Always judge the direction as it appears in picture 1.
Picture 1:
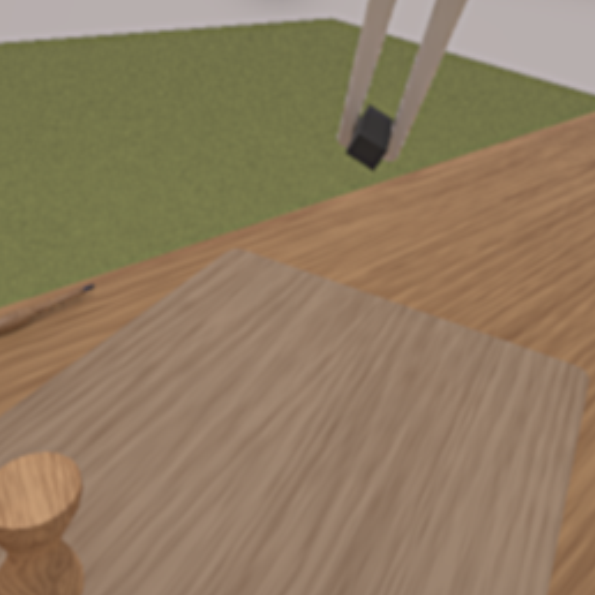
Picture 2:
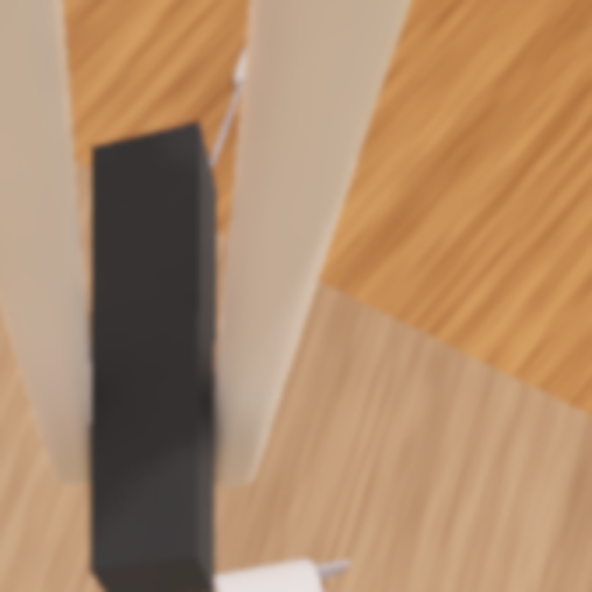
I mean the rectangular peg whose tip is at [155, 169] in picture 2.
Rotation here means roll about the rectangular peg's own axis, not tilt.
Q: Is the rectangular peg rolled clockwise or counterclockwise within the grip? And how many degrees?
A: 15° clockwise
